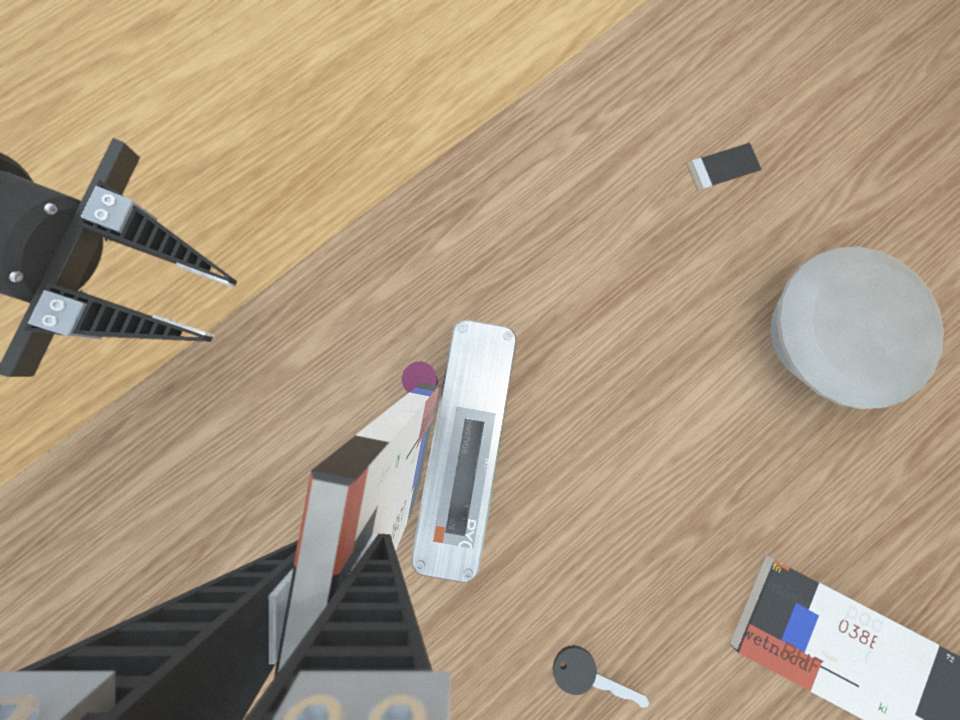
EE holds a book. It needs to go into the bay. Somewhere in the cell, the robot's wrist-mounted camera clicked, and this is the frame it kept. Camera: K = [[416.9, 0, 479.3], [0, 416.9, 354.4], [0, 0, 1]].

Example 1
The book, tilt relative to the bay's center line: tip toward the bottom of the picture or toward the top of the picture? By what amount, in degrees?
up, 10 deg

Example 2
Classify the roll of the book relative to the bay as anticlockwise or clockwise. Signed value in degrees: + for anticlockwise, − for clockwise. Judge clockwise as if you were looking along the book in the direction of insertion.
-1

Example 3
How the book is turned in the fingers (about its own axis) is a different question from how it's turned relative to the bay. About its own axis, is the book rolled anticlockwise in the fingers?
no

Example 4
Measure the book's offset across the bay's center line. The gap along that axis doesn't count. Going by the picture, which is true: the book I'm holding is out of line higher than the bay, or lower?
higher

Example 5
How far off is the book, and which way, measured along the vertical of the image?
19.8 mm toward the top

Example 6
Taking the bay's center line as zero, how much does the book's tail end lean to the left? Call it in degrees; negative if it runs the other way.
2
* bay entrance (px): (465, 476)
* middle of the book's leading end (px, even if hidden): (420, 440)
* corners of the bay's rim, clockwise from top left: (464, 418), (484, 421), (465, 536), (444, 532)
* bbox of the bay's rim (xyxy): [444, 418, 484, 536]
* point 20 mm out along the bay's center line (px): (464, 484)
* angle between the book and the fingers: 3 deg

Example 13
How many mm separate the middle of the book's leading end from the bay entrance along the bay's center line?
Can't tell exactly when looking along the axis: roughly 0 to 23 mm. A look from the side would help.
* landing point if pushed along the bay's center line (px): (423, 437)
